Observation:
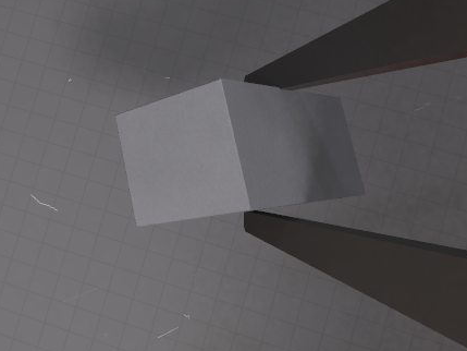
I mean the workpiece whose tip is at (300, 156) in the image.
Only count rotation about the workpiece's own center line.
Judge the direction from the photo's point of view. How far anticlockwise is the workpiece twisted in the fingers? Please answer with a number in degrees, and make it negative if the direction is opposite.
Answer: 13
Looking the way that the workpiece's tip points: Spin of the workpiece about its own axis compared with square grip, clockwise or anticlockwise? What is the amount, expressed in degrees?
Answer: Anticlockwise, 13°
